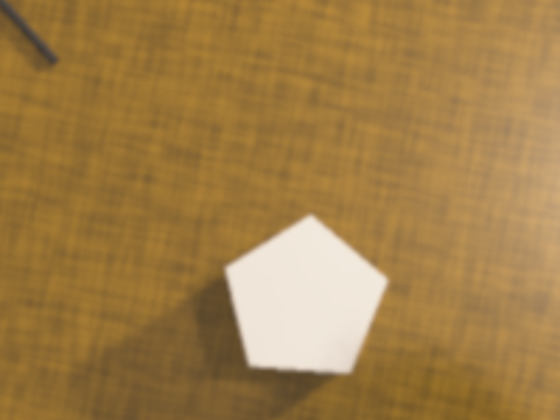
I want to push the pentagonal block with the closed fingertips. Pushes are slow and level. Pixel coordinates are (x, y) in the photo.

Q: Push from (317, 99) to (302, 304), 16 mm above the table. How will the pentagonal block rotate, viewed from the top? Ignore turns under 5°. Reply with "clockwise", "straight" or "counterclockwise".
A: straight
